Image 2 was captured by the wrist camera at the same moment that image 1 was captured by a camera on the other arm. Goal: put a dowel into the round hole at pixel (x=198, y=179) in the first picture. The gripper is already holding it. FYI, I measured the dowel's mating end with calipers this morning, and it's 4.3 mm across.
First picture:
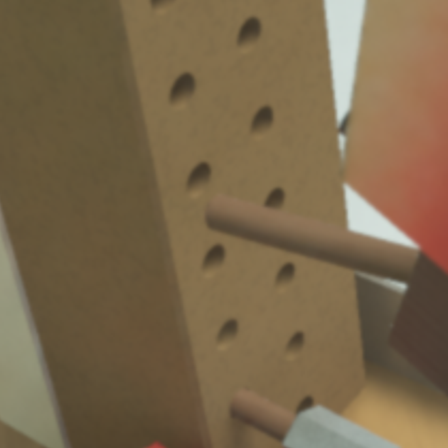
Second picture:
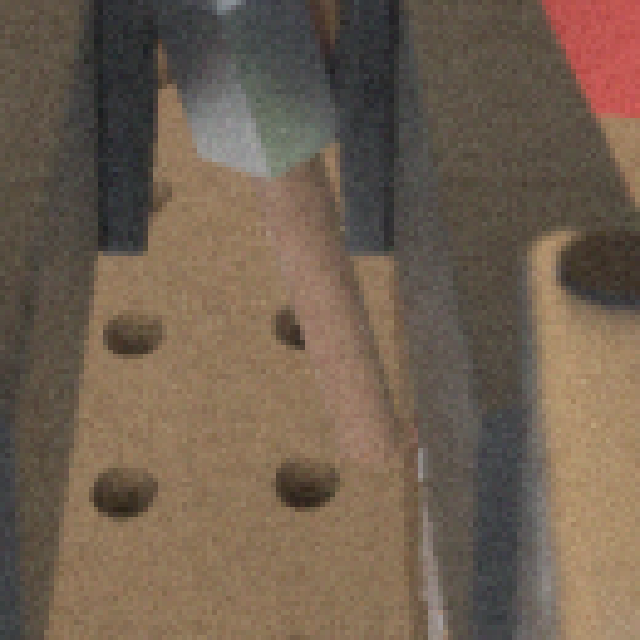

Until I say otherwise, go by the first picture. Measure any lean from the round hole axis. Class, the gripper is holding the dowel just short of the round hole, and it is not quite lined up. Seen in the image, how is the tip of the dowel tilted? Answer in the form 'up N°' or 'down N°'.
down 8°
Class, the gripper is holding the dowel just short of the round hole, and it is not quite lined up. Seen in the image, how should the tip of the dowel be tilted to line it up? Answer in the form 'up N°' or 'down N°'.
up 8°
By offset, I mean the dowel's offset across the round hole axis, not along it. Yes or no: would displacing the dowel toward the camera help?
No
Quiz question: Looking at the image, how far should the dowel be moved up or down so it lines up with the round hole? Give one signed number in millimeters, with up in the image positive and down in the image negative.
+3 mm
